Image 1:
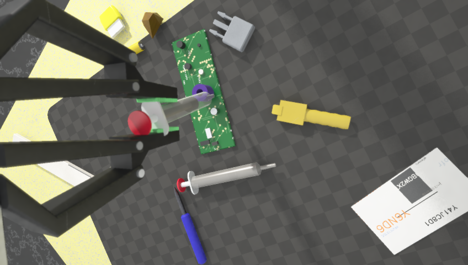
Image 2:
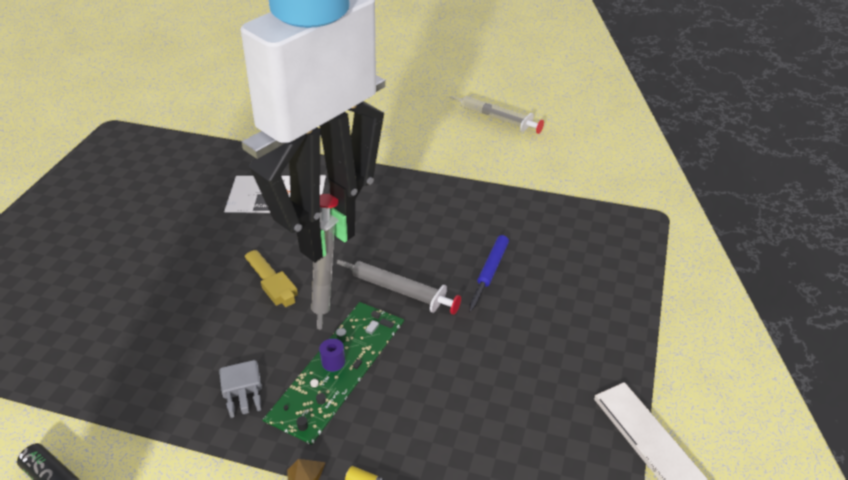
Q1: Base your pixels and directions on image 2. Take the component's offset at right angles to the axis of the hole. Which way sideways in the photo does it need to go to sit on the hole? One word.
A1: right
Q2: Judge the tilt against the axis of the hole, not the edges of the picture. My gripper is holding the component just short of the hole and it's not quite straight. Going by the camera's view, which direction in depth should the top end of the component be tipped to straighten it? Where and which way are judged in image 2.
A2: Toward the camera
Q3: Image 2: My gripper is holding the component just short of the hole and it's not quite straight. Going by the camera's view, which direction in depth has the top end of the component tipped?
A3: Away from the camera
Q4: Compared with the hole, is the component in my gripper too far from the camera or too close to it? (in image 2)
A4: It's too far from the camera.
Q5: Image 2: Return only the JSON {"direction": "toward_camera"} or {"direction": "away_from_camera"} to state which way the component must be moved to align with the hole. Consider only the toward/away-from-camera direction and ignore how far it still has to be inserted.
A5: {"direction": "toward_camera"}
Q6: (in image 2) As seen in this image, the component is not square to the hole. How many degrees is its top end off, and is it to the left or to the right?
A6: 9 degrees, to the right
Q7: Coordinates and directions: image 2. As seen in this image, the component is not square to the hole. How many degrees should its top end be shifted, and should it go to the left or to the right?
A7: 9 degrees, to the left
